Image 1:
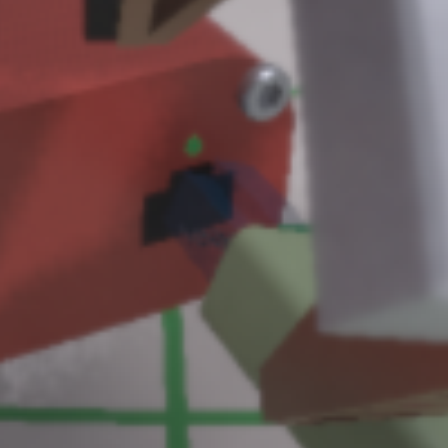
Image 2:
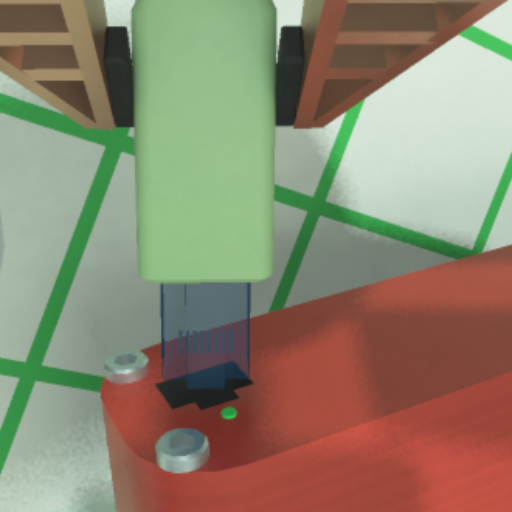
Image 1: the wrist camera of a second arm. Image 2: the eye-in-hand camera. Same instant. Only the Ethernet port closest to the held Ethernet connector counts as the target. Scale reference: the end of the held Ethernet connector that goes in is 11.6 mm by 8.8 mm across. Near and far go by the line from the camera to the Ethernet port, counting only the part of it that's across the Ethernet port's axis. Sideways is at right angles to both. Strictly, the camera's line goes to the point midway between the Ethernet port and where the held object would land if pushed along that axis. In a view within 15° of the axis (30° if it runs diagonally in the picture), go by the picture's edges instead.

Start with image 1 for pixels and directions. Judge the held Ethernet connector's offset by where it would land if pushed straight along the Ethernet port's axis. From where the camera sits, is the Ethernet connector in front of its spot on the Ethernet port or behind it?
in front
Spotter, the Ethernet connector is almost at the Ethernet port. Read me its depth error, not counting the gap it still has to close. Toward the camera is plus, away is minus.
+2.1 mm
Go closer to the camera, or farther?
Farther.
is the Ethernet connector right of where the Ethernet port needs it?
yes
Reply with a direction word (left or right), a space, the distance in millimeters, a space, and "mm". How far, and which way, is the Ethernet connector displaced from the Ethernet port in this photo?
right 2.5 mm
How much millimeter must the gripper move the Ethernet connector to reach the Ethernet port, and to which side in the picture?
2.5 mm to the left
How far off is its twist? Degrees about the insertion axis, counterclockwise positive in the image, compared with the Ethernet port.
-22
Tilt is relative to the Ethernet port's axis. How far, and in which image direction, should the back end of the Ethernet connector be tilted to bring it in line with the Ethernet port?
3° to the right
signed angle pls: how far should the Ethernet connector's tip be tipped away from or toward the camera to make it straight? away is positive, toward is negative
-4°
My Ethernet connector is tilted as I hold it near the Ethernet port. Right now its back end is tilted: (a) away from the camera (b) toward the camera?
b
